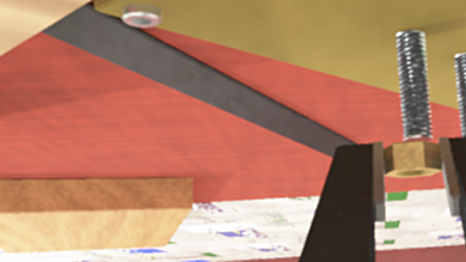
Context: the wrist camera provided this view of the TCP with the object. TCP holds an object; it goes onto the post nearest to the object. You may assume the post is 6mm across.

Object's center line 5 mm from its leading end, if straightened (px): (413, 172)
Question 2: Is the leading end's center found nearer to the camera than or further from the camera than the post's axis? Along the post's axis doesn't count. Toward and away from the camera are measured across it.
Nearer
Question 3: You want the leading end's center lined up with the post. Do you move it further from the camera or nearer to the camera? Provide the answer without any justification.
Further
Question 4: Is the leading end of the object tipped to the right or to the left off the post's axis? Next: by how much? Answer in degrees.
0°
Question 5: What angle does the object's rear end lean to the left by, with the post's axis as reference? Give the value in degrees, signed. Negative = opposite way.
0
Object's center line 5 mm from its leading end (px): (413, 172)
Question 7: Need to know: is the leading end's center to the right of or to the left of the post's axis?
Left
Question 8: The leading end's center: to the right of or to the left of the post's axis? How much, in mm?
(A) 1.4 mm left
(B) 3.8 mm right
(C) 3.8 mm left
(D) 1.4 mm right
A
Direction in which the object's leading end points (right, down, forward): [-0.07, -0.97, 0.23]
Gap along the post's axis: 2.0 mm
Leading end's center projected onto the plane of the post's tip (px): (410, 135)
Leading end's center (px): (411, 146)
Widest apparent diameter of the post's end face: 30 px
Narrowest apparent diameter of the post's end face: 6 px
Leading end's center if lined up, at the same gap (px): (418, 149)
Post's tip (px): (418, 139)
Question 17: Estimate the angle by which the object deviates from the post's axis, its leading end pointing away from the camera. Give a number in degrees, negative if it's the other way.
0
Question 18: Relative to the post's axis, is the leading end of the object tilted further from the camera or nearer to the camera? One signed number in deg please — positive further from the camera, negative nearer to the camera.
0
